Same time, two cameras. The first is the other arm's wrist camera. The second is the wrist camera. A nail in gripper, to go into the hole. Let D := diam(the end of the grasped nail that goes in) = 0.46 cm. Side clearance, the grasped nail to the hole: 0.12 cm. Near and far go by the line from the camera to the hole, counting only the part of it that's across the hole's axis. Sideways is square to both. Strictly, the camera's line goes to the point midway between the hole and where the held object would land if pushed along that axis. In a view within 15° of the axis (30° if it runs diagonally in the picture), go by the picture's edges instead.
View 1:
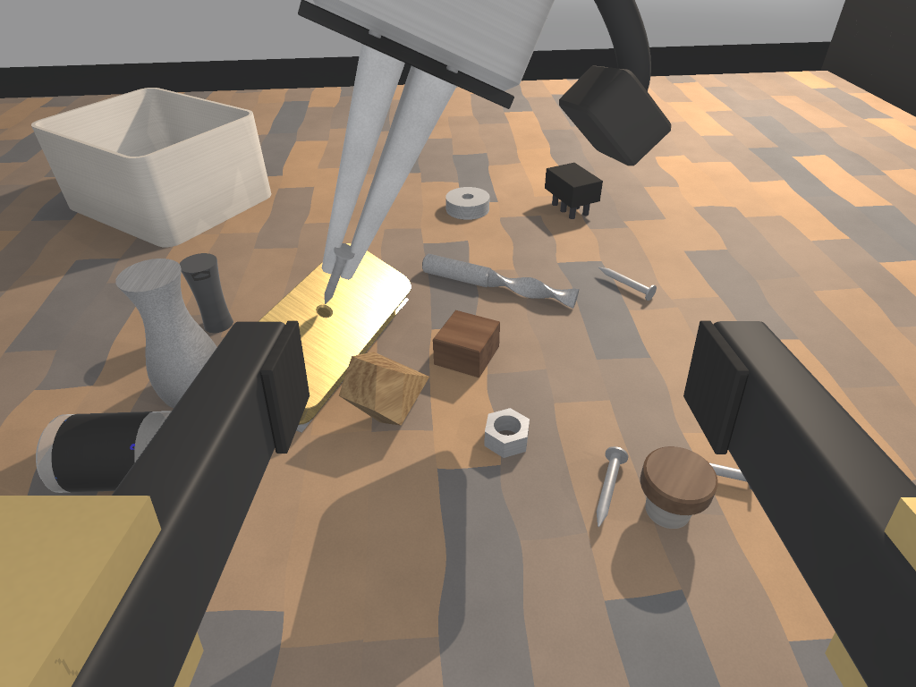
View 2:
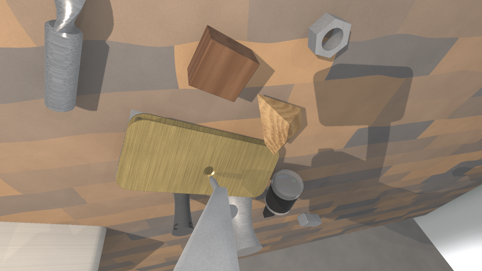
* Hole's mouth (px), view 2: (209, 171)
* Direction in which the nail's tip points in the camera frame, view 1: [-0.39, 0.59, 0.71]
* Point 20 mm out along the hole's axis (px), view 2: (217, 186)
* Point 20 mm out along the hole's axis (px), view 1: (334, 286)
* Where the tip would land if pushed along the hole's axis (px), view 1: (323, 309)
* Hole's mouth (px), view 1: (324, 311)
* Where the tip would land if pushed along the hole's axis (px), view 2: (208, 172)
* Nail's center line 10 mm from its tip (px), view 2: (214, 183)
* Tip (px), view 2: (210, 176)
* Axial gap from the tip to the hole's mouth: 4.8 mm
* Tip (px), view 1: (325, 303)
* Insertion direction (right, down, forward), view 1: [-0.40, 0.59, 0.70]
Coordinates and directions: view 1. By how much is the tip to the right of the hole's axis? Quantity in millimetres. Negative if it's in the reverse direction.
-0.9
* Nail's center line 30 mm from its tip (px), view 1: (339, 264)
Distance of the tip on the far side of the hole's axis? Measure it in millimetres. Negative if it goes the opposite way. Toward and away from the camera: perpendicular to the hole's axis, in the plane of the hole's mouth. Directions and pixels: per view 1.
0.7
